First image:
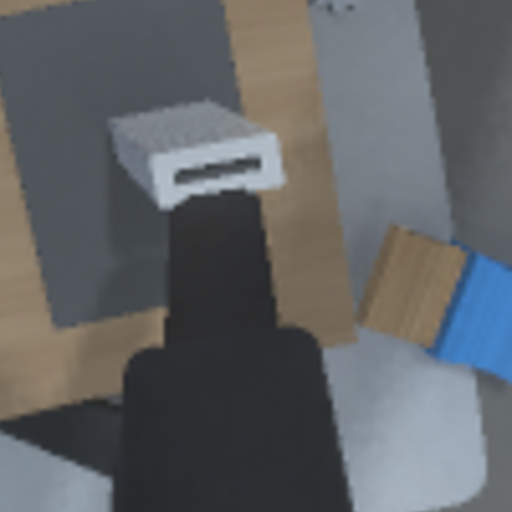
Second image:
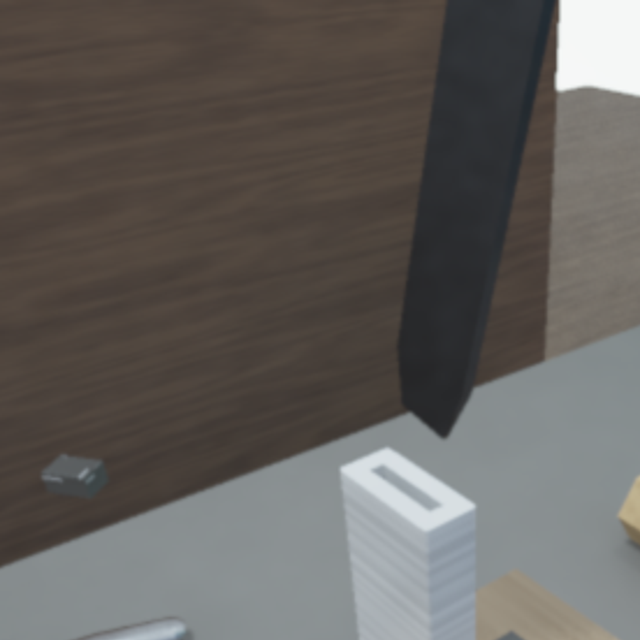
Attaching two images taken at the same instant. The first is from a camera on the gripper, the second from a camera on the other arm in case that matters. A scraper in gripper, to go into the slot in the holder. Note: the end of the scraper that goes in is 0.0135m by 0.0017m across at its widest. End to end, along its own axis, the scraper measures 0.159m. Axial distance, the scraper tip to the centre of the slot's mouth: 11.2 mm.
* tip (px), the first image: (214, 194)
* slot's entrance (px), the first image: (217, 170)
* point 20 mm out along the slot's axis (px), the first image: (241, 188)
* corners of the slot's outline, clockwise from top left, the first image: (172, 171), (260, 155), (262, 169), (175, 186)
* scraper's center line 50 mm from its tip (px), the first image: (220, 305)
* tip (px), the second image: (424, 421)
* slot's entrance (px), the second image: (405, 487)
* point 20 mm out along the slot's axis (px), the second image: (397, 357)
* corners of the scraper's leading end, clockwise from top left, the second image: (401, 404), (406, 403), (447, 438), (442, 440)
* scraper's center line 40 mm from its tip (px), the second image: (480, 106)
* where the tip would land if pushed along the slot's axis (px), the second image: (427, 490)
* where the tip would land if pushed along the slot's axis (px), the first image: (202, 183)
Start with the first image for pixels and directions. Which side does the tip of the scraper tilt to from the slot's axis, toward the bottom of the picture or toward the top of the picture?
up
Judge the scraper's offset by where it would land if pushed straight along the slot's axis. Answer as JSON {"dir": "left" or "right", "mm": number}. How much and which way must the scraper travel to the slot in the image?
{"dir": "right", "mm": 2.4}
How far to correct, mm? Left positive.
-2.4 mm
